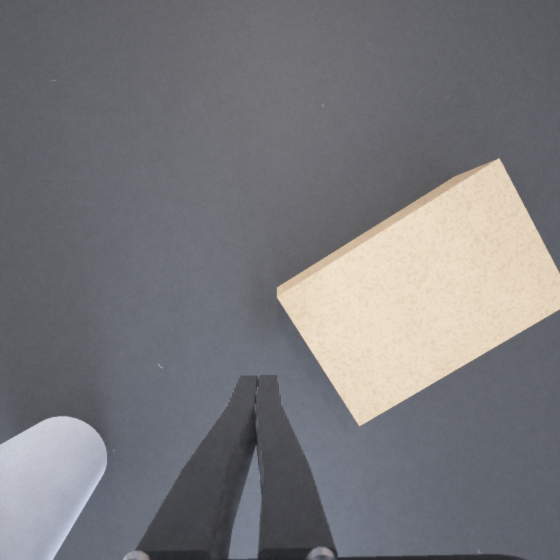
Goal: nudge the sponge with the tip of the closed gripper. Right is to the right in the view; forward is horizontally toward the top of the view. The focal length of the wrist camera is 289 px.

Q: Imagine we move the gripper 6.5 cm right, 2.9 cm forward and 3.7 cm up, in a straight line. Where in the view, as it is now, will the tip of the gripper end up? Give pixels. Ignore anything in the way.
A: (453, 366)

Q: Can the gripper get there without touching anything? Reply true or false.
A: true

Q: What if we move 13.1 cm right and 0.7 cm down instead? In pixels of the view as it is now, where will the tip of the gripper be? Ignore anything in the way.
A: (528, 386)

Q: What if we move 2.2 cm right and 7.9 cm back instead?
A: (304, 549)

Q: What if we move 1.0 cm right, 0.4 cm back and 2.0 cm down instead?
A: (280, 382)

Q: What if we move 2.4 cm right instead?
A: (311, 394)

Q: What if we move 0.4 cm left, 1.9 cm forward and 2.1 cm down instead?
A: (254, 339)

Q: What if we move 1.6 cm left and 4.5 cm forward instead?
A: (222, 298)
